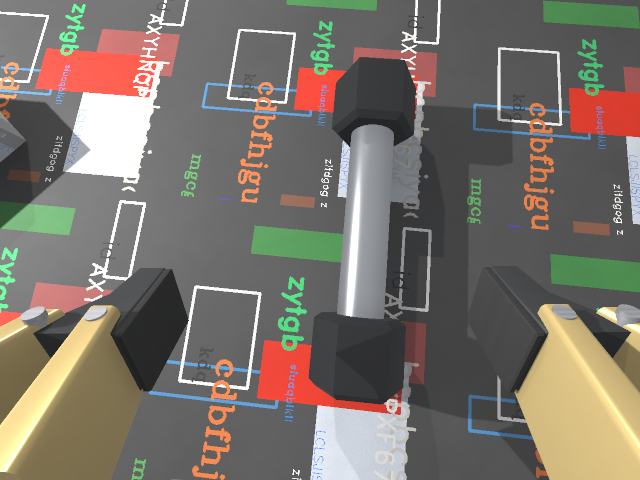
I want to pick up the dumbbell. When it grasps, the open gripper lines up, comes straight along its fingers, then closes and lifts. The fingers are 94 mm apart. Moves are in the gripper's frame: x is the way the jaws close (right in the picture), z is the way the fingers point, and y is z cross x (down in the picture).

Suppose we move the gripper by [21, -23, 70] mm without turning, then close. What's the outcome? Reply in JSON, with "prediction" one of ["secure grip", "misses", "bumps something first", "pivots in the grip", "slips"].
{"prediction": "misses"}

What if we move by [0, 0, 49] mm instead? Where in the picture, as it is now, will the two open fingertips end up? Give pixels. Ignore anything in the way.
[225, 225] and [427, 224]

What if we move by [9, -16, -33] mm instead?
[138, 341] and [611, 340]
